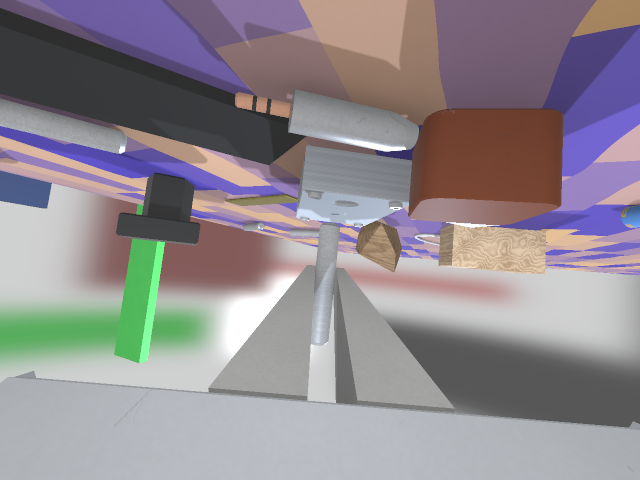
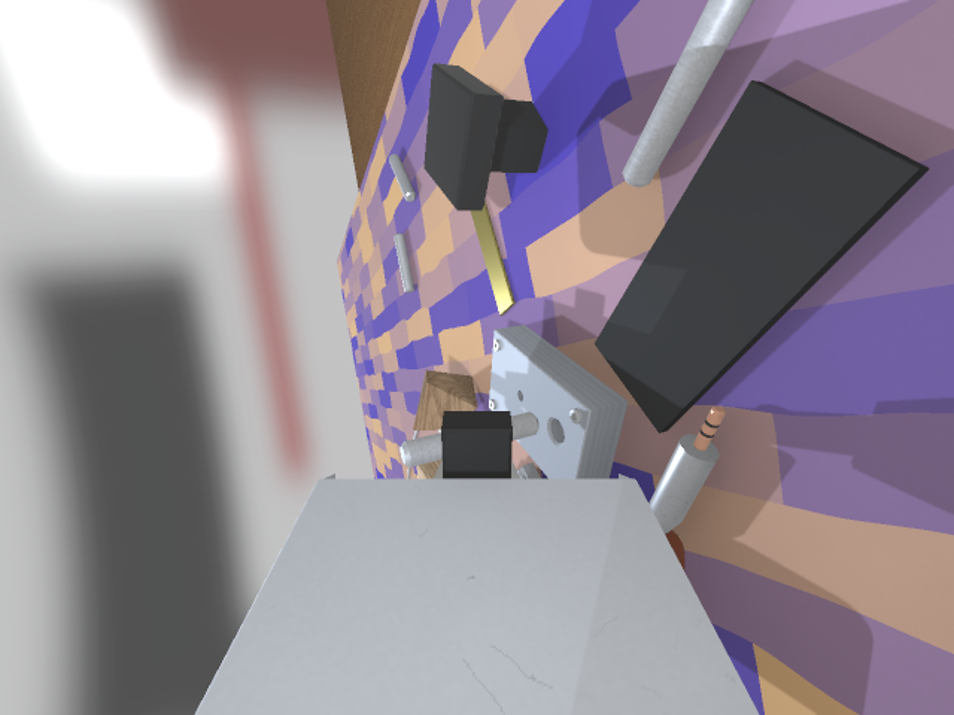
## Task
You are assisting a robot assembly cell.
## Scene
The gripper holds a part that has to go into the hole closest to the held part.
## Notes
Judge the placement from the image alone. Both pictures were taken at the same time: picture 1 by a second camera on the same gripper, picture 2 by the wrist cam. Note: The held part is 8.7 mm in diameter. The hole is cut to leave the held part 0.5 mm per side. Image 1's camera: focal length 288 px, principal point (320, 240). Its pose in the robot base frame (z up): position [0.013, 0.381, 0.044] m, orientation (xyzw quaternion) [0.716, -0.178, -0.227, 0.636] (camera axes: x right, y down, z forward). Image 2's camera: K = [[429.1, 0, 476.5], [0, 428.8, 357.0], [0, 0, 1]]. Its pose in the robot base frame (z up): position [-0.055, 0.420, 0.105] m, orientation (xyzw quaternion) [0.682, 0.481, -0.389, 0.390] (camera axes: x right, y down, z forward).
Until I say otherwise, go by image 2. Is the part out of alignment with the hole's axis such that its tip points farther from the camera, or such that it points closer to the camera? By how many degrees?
0°

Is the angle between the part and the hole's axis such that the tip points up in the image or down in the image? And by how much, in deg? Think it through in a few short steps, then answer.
Tip at (534, 422)
50 mm back along its center line: (404, 454)
If it were straight, that would be at (405, 455)
The difference has a component of 1.0 px up in the image
At about 3.09 px/mm, that's 1.0 / 3.09 = 0.3 mm
Its tail end leans asin(0.3 / 50) = 0° that way
So: 0°
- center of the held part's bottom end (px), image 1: (330, 223)
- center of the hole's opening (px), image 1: (345, 203)
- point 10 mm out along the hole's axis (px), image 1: (343, 226)
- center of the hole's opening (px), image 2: (555, 431)
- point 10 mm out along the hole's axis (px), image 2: (533, 437)
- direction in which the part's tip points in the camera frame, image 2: [0.91, -0.15, 0.40]
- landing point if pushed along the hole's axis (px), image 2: (554, 417)
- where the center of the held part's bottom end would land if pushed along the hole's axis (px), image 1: (332, 203)
